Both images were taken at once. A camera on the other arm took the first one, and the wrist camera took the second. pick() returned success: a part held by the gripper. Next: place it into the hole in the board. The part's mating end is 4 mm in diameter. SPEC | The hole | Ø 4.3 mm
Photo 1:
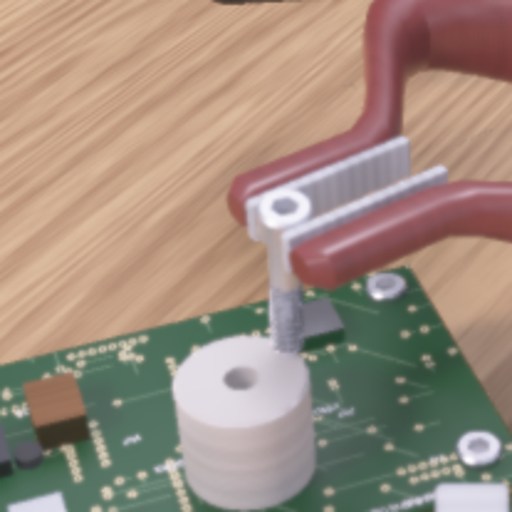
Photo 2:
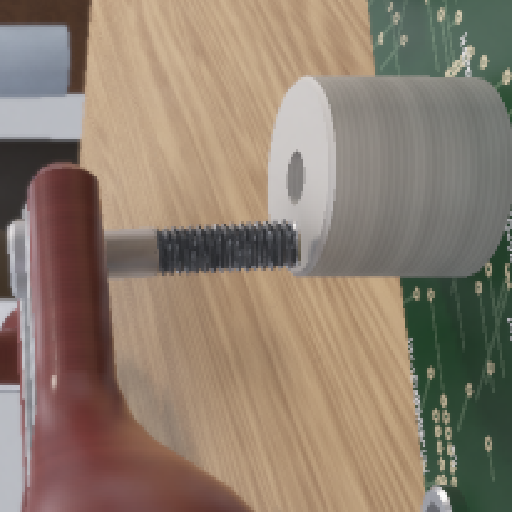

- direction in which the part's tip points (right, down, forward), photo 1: [-0.04, 0.73, 0.69]
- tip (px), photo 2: [295, 243]
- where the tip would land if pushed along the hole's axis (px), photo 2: [312, 243]
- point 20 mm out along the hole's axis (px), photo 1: [226, 242]
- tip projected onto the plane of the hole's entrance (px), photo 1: [287, 352]
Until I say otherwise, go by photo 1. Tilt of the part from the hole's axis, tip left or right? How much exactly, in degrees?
left, 2.7°
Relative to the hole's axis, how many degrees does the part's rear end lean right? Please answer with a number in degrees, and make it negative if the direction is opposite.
2.7
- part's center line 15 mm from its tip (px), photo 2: [100, 255]
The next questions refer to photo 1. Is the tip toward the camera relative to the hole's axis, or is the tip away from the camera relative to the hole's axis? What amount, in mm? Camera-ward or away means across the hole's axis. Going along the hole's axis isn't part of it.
away, 3.9 mm
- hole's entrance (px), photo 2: [295, 177]
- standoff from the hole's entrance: 1.3 mm
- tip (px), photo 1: [287, 343]
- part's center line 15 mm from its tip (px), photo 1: [285, 252]
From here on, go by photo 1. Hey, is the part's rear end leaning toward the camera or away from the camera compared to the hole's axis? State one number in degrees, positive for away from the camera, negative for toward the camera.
-6.2
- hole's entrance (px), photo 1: [241, 378]
